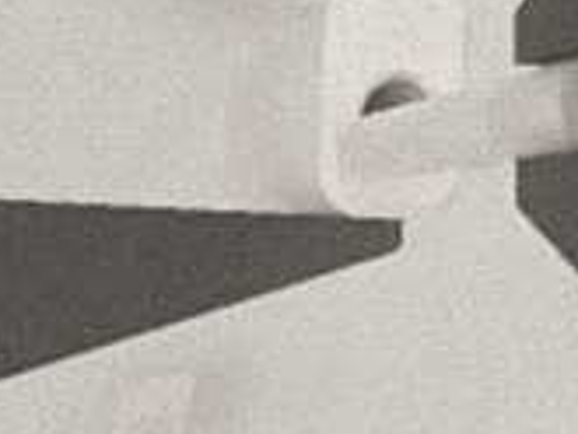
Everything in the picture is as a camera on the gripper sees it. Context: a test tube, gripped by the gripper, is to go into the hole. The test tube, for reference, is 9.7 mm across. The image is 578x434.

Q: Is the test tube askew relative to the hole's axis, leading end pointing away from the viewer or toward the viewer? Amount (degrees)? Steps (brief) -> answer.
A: If it were straight, the test tube would be seen about 17° from end-on
It's seen about 18° from end-on
Its tail end leans 18 - 17 = 1° away from the viewer, so its leading end points toward the viewer
=> toward, 1°
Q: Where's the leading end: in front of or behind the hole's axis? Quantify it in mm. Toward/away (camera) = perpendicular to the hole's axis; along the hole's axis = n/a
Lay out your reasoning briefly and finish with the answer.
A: Leading end at (369, 148), hole at (402, 118)
Gap along the axis ≈ 1.2 mm
Pushed straight in, it lands at (367, 149)
Its miss has a component of 41.2 px toward the viewer
Scale that way ≈ 6.32 px/mm
Offset = 41.2 / 6.32 = 6.5 mm
=> in front, 6.5 mm
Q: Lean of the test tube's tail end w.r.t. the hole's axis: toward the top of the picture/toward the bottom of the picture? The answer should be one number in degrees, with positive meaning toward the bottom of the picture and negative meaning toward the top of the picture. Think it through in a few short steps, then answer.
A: Leading end at (369, 148)
50 mm back along its center line: (498, 123)
If it were straight, that would be at (495, 125)
The difference has a component of 1.6 px toward the top of the picture
At about 8.63 px/mm, that's 1.6 / 8.63 = 0.2 mm
Its tail end leans asin(0.2 / 50) = 0° that way
=> 0
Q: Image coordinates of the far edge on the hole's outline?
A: (440, 111)
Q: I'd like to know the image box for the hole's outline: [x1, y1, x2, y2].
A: [363, 78, 441, 159]
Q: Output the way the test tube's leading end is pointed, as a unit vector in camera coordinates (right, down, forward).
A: [-0.43, 0.02, 0.90]
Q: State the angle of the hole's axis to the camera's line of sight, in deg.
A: 19°
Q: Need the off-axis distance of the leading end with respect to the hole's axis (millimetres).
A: 7.3 mm
